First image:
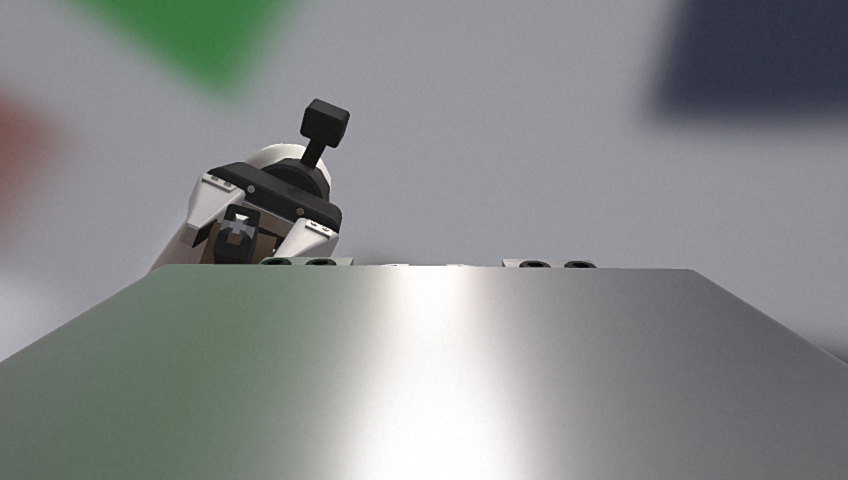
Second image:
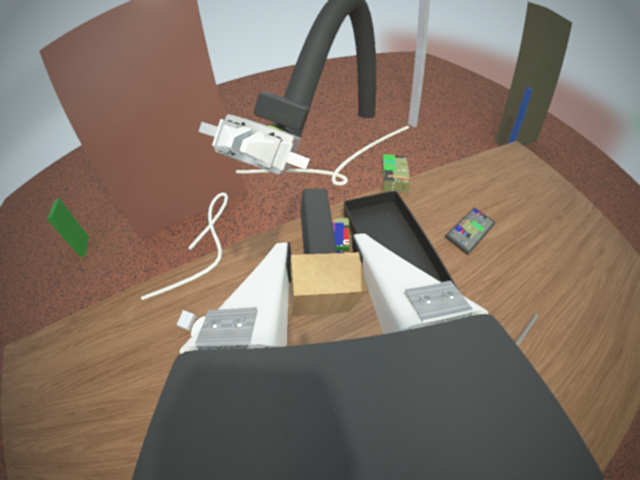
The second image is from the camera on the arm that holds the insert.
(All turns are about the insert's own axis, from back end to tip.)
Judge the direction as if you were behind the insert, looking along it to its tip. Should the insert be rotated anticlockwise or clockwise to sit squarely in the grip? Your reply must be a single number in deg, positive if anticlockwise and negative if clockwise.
10
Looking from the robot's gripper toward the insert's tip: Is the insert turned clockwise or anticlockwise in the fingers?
clockwise
